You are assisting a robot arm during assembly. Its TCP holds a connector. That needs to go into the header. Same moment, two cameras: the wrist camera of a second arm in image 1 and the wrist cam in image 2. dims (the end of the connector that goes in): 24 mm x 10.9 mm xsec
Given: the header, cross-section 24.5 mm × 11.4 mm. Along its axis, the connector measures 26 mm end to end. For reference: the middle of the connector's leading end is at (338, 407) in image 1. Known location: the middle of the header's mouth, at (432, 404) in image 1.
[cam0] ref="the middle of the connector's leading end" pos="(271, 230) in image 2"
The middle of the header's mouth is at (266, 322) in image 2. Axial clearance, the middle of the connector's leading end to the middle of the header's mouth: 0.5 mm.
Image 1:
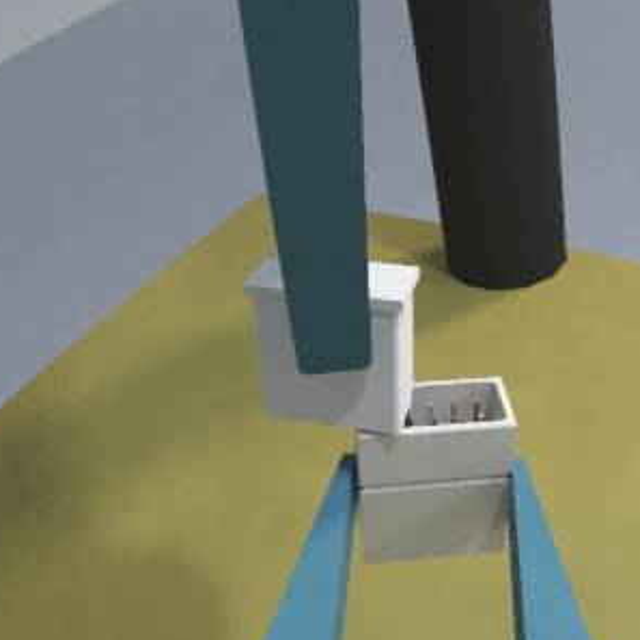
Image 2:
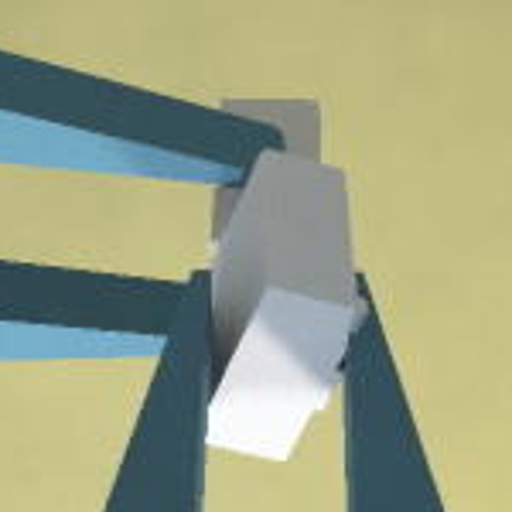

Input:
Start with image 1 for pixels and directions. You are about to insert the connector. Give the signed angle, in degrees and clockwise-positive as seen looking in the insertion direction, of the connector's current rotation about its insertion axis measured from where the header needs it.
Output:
+20°

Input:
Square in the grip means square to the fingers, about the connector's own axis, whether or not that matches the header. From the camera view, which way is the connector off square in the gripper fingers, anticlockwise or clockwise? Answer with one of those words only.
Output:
clockwise

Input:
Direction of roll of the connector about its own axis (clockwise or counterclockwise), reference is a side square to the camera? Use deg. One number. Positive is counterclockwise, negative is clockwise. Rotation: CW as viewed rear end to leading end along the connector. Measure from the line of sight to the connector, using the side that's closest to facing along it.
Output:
-18

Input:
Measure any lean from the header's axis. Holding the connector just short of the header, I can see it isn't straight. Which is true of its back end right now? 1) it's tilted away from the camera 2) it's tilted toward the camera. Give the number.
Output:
1

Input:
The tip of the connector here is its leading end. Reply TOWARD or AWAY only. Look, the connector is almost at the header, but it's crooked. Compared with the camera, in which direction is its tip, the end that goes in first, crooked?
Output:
TOWARD

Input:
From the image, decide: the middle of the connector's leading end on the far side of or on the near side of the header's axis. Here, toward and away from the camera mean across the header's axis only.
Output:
near side
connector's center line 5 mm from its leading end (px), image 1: (337, 383)
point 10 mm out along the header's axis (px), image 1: (433, 357)
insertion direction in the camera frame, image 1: [-0.02, 0.74, 0.67]
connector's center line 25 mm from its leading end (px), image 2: (276, 374)
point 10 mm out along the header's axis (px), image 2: (264, 377)
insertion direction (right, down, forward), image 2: [0.00, -0.67, 0.75]
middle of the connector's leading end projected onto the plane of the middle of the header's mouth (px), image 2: (271, 227)
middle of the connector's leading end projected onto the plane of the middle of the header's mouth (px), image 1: (338, 409)

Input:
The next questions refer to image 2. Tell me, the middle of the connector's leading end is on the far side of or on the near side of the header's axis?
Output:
near side
